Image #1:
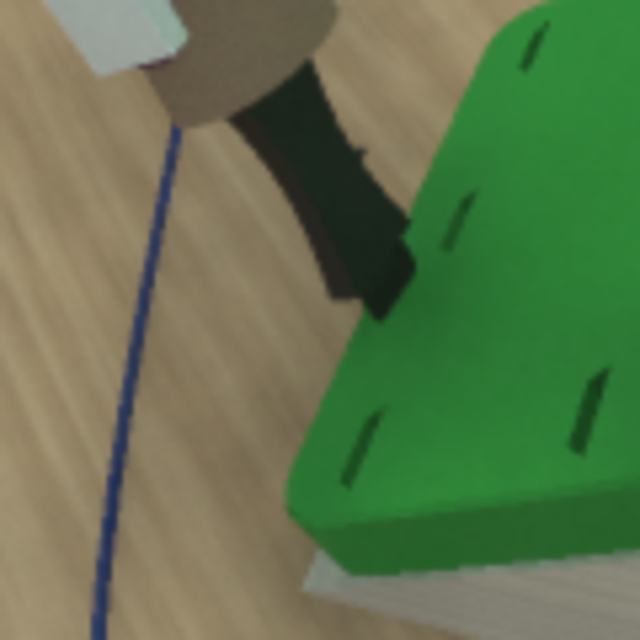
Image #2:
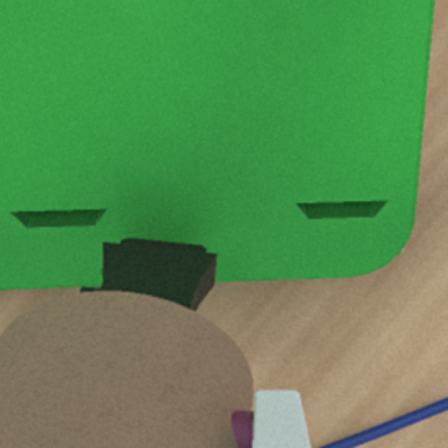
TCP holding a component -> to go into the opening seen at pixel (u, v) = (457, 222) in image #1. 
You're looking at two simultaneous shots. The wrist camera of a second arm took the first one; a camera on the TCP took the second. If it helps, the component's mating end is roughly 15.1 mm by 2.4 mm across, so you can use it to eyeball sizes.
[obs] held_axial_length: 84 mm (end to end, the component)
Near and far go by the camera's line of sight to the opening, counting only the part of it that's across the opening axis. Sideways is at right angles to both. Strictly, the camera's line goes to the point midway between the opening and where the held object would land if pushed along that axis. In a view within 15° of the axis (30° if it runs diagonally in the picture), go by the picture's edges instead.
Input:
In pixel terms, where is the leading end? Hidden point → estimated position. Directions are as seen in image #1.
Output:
(394, 298)
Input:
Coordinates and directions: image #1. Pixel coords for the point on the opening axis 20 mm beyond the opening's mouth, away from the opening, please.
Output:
(394, 137)
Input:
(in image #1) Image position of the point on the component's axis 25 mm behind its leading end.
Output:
(324, 180)
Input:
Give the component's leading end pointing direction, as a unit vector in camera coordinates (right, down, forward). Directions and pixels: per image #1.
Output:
[0.41, 0.76, 0.51]
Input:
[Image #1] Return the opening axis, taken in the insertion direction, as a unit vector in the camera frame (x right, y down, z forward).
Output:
[0.51, 0.69, 0.52]
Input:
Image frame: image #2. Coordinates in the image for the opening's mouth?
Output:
(59, 218)
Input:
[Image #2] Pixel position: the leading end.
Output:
(164, 246)
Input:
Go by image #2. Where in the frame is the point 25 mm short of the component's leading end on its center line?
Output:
(146, 306)
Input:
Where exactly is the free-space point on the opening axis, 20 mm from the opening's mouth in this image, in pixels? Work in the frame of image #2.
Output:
(43, 272)
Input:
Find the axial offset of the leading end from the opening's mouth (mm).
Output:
1.3
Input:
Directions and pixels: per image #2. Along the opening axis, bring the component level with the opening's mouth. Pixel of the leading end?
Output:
(165, 243)
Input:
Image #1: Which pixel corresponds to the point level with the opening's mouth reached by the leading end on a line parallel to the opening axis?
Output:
(399, 303)
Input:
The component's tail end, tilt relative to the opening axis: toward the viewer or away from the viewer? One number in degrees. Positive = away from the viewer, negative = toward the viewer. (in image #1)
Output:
0
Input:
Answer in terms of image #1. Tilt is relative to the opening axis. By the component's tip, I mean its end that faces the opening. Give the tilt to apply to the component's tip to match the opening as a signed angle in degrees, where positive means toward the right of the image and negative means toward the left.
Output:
+7°
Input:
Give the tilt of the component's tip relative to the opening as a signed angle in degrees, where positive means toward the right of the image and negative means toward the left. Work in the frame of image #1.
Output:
-7°
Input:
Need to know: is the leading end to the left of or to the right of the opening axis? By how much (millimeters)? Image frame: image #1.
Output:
16.1 mm left
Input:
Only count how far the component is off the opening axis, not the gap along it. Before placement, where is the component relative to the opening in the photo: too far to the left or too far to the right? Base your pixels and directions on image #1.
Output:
It's too far to the left.
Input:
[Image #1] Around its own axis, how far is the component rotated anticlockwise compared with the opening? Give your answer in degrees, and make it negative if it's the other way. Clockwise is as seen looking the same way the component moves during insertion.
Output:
-6
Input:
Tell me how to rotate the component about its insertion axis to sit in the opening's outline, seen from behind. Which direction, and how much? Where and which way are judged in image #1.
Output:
Counterclockwise, 6 degrees
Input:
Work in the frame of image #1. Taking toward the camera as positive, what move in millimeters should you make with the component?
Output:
-9.7 mm
